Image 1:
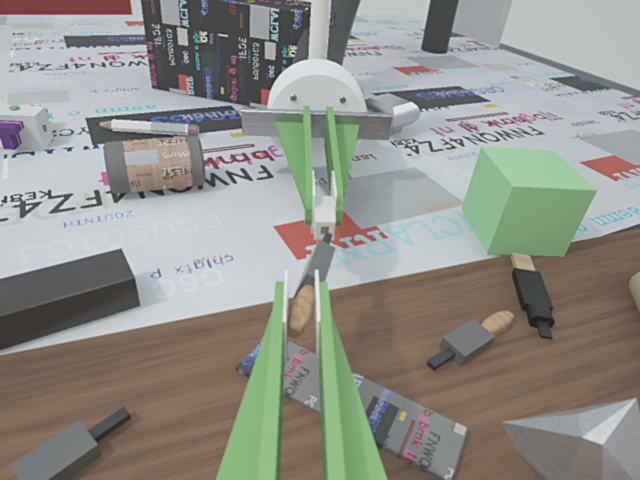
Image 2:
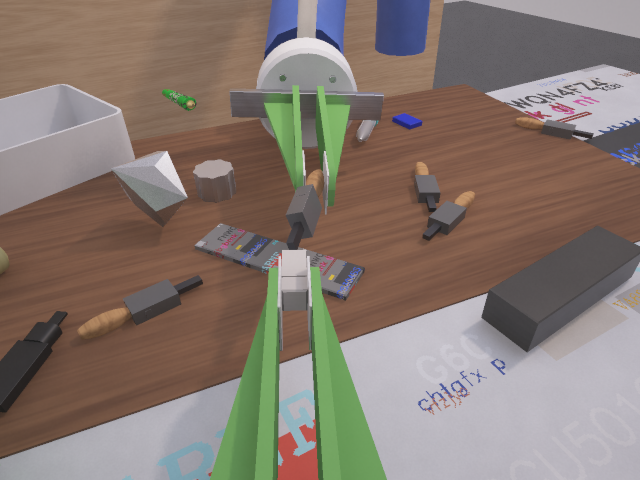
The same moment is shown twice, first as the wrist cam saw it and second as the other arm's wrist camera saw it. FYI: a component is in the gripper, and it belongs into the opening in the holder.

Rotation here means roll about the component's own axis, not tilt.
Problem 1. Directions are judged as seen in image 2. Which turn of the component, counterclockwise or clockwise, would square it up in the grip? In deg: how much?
22° clockwise

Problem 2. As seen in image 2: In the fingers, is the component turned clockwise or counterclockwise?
counterclockwise

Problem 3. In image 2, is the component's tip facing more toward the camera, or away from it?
toward

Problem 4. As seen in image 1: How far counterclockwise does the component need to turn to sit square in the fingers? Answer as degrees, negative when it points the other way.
22
